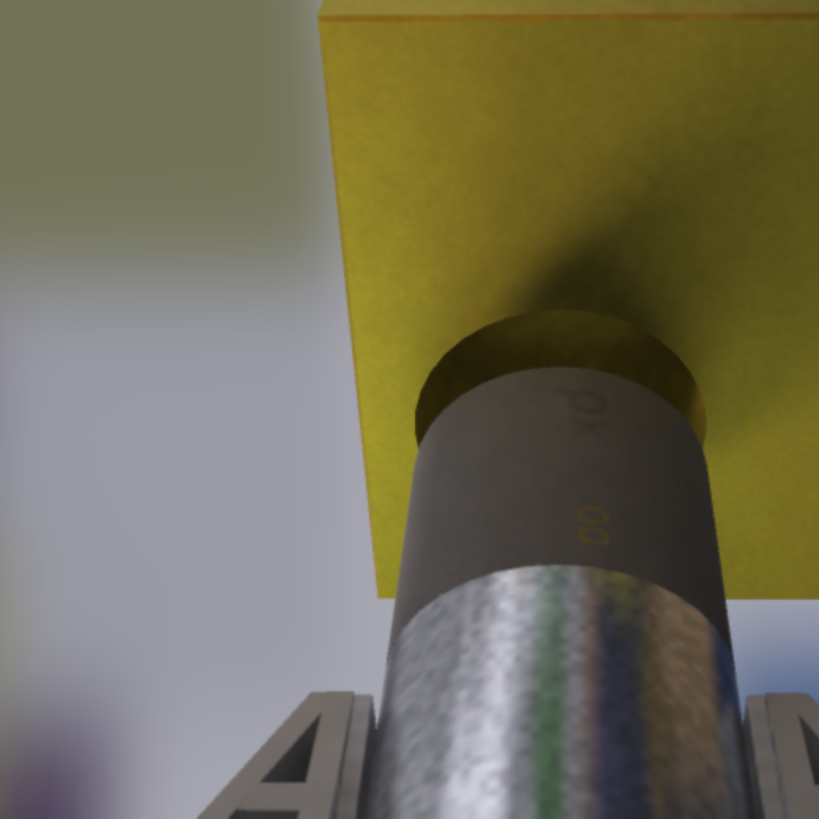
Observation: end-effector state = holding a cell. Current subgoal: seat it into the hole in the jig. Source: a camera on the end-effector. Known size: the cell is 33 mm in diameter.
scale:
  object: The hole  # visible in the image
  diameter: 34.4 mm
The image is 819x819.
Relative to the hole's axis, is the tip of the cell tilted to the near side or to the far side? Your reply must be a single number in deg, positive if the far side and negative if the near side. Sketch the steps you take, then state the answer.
Tip at (560, 482)
30 mm back along its center line: (559, 700)
If it were straight, that would be at (561, 699)
The difference has a component of 1.1 px to the far side
At about 7.2 px/mm, that's 1.1 / 7.2 = 0.2 mm
Its tail end leans asin(0.2 / 30) = 0° that way
Answer: 0
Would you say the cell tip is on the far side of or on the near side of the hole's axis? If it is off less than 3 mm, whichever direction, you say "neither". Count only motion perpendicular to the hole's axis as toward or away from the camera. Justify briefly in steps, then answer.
Tip at (560, 482), hole at (560, 430)
Gap along the axis ≈ 8.9 mm
Pushed straight in, it lands at (560, 431)
Its miss has a component of 0.8 px to the far side
Scale that way ≈ 6.59 px/mm
Offset = 0.8 / 6.59 = 0.1 mm
Answer: neither
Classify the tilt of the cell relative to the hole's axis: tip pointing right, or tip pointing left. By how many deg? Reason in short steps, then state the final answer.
Tip at (560, 482)
30 mm back along its center line: (559, 700)
If it were straight, that would be at (561, 699)
The difference has a component of 1.7 px left
At about 10.73 px/mm, that's 1.7 / 10.73 = 0.2 mm
Its tail end leans asin(0.2 / 30) = 0° that way
Answer: 0°
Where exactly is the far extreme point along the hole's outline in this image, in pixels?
(560, 537)
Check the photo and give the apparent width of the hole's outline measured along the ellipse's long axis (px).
291 px
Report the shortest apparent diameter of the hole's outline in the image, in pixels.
226 px
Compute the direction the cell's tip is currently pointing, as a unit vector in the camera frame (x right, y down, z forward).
[0.02, -0.53, 0.85]
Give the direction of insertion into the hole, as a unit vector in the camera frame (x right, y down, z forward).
[0.01, -0.53, 0.85]
